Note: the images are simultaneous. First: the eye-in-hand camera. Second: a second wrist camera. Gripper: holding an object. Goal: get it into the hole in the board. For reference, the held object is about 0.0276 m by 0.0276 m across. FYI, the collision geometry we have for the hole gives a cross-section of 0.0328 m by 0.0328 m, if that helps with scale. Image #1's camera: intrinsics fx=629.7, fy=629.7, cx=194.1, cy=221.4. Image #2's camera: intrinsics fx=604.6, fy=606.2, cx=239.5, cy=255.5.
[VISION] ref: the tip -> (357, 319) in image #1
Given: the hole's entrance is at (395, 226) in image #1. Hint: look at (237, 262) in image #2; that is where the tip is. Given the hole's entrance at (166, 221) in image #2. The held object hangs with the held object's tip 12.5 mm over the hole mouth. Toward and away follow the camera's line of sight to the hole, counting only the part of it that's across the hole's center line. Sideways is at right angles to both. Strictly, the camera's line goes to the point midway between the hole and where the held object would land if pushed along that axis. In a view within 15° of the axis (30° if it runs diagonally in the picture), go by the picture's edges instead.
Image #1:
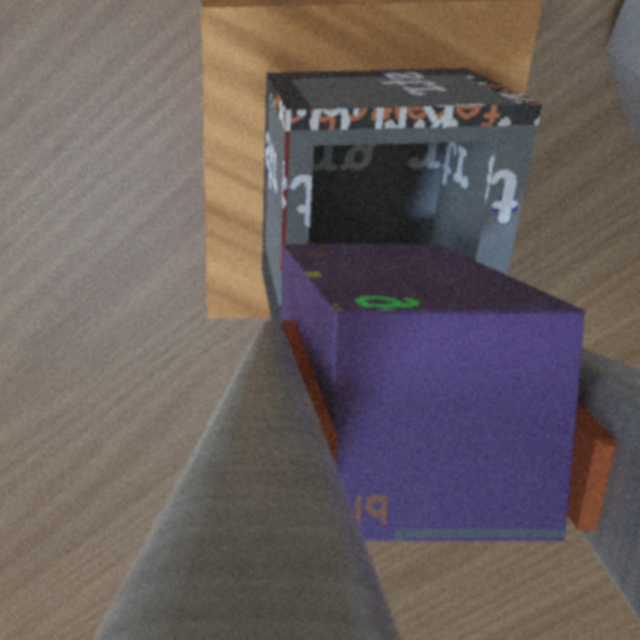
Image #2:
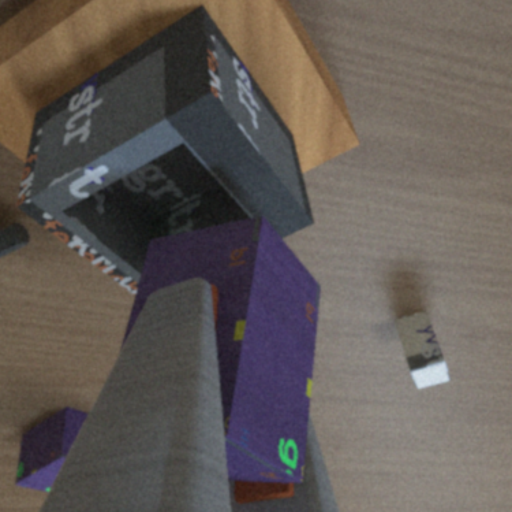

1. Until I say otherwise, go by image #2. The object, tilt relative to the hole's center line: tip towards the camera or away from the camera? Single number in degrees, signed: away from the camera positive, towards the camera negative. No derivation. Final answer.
-8.6
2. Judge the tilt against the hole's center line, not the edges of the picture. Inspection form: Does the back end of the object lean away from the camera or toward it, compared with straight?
The back end leans 8.6° away from the camera.
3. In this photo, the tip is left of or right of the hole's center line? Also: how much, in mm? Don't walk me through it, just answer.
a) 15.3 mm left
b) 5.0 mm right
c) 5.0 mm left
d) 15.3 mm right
d
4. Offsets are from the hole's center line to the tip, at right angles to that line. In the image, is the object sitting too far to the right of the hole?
Yes
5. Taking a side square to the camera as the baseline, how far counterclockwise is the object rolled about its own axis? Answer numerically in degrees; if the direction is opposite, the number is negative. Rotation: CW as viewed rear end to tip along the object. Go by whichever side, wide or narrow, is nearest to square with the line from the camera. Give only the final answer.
+35.6
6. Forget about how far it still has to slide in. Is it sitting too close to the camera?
No
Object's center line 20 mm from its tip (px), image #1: (391, 358)
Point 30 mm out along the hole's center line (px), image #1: (455, 312)
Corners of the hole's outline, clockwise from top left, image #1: (313, 145), (497, 141), (468, 299), (304, 302)
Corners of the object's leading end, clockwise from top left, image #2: (151, 238), (263, 214), (321, 285), (217, 299)
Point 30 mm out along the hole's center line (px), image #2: (168, 331)
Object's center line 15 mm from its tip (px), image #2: (226, 323)
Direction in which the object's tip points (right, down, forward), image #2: [0.15, -0.84, 0.52]
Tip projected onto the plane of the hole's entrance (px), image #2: (232, 221)
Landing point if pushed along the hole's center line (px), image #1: (342, 284)
